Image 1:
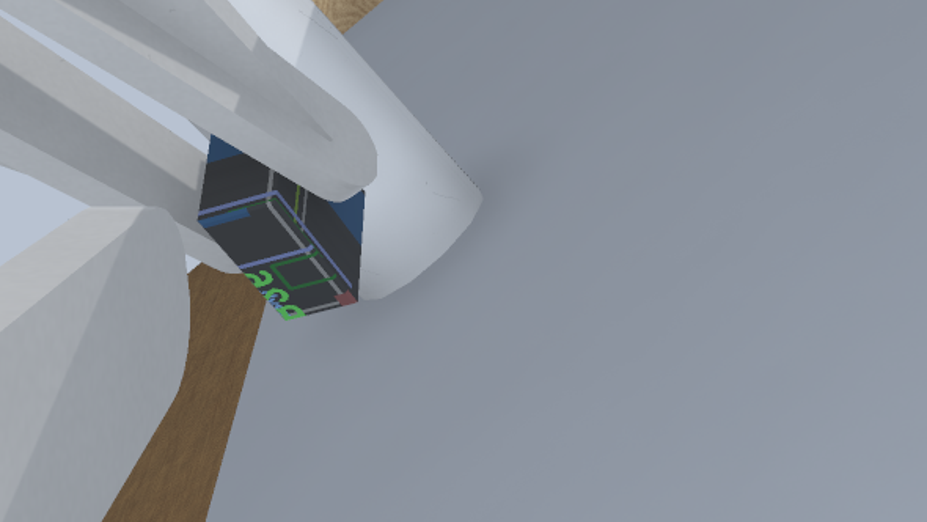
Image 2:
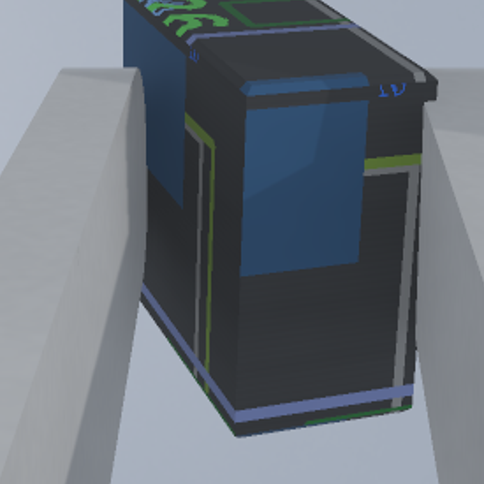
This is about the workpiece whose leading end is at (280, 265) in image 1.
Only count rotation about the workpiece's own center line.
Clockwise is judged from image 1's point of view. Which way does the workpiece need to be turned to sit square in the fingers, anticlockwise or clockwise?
anticlockwise
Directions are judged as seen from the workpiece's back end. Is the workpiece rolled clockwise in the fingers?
no
